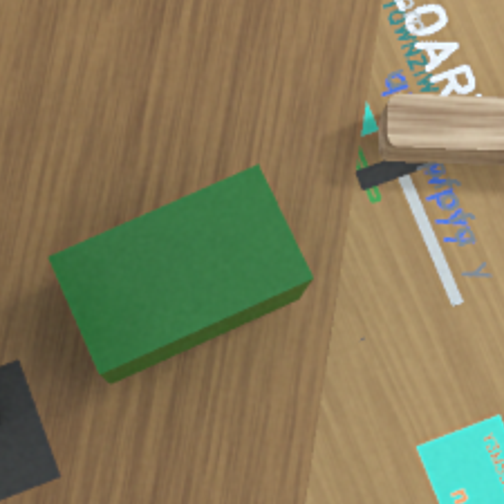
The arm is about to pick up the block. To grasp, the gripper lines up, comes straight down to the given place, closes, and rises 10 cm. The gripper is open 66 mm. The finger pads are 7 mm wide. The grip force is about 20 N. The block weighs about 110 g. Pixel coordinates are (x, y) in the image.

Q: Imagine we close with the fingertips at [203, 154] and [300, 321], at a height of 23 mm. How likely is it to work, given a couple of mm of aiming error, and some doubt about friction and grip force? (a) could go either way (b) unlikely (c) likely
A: c
